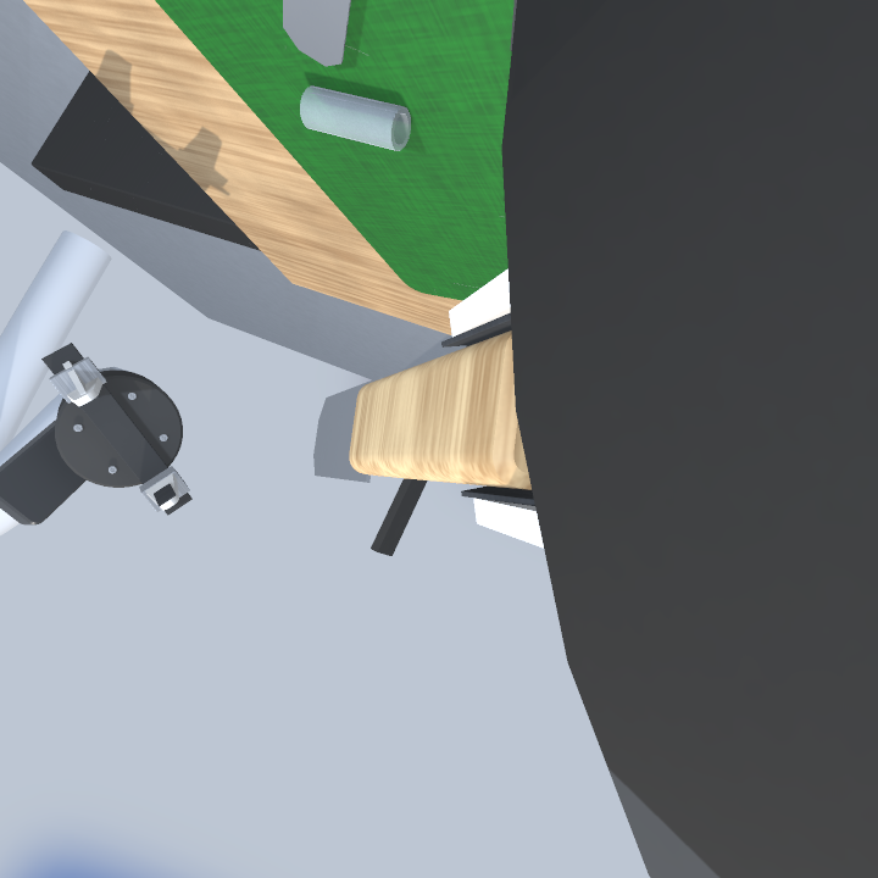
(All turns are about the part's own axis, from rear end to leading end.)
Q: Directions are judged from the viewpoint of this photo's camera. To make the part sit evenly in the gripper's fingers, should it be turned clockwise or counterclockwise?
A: Counterclockwise
